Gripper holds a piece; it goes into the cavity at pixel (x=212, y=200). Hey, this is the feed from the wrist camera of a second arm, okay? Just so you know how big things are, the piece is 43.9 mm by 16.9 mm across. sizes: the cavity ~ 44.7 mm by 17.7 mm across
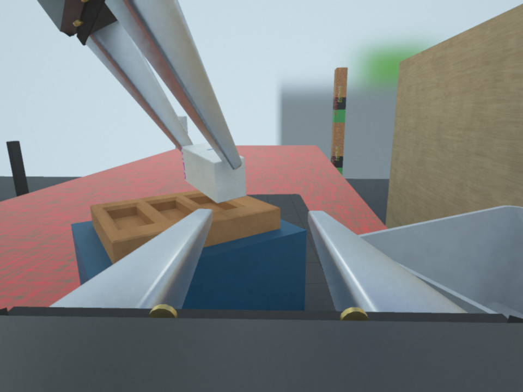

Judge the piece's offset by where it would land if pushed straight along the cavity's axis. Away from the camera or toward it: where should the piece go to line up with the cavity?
Away from it
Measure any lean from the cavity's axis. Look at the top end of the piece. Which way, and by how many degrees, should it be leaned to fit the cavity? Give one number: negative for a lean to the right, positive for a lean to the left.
-2°
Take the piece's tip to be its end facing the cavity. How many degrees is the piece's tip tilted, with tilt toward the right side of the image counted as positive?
2°
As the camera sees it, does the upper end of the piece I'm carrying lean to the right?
No
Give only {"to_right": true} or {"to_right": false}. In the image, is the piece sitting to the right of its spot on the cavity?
{"to_right": true}
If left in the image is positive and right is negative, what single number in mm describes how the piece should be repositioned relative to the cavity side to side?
+1.0 mm
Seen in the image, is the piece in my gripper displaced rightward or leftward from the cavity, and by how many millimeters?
Rightward, 1.0 mm
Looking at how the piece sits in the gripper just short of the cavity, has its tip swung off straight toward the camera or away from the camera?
Its tip has swung 7° away from the camera.
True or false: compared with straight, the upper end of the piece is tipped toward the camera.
True
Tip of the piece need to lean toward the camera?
Yes
